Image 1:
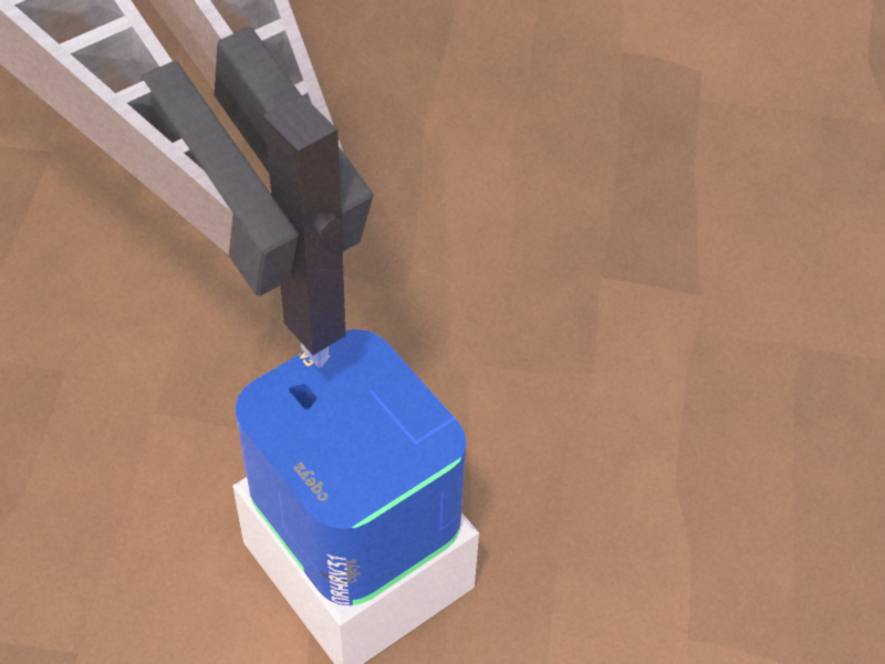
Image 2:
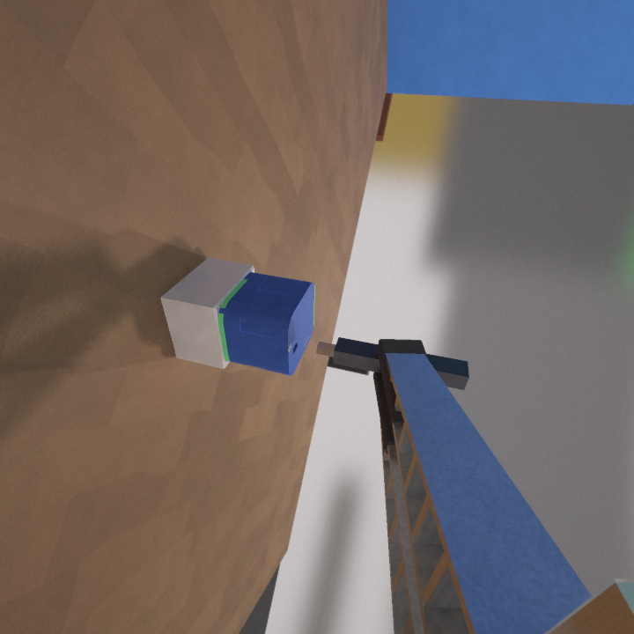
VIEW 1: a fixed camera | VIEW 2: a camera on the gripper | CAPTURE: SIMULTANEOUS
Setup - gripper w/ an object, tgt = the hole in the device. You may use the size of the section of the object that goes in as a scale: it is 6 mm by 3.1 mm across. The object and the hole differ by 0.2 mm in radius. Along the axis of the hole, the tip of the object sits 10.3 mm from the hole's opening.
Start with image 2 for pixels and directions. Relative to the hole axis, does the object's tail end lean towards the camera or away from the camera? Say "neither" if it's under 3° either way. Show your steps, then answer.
If it were straight, the object would be seen about 79° from end-on
It's seen about 80° from end-on
Its tail end leans 80 - 79 = 1° away from the camera, so its leading end points towards the camera
Final answer: neither

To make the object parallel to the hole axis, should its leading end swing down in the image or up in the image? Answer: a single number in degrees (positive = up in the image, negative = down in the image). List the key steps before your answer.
Leading end at (317, 346)
50 mm back along its center line: (438, 370)
If it were straight, that would be at (438, 371)
The difference has a component of 1.5 px up in the image
At about 2.51 px/mm, that's 1.5 / 2.51 = 0.6 mm
Its tail end leans asin(0.6 / 50) = 1° that way, so its leading end points down in the image
Final answer: 1

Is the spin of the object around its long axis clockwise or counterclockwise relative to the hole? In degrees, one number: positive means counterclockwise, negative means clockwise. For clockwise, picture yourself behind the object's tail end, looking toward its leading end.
1

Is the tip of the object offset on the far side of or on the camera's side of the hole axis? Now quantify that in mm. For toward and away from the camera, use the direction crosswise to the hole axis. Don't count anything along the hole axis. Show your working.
Image 2: leading end at (317, 346), hole at (295, 347)
Image 1: leading end at (316, 354), hole at (304, 395)
Let g be the gap along the axis, d the offset away from image 2's camera, and s the offset downward in image 2
s ≈ -2.6 mm
In image 2 it looks 9.4 mm out along the axis: 0.97 g + 0.25 d = 9.4
In image 1 it looks 7.2 mm out along the axis: 0.57 g - 0.8 d + 0.19 s = 7.2
Solving: g = 10.3 mm, d = -2.3 mm
Final answer: camera's side, 2.3 mm
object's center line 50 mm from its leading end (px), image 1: (303, 170)
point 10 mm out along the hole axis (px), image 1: (301, 364)
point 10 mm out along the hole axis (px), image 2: (317, 352)
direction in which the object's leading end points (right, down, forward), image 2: [-0.96, -0.17, 0.20]
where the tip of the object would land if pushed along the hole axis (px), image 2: (295, 341)
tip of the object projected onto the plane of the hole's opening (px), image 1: (319, 386)

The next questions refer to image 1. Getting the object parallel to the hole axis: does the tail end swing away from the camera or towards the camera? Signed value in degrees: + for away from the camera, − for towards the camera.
1

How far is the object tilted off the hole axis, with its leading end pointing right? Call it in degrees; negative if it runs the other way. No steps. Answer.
-1

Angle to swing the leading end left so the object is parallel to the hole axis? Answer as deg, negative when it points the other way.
-1
